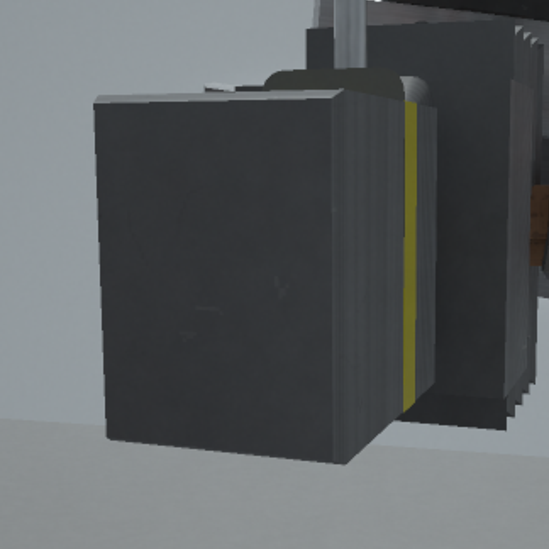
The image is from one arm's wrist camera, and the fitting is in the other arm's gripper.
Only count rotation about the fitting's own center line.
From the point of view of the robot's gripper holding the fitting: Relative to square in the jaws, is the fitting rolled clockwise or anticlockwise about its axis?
Clockwise
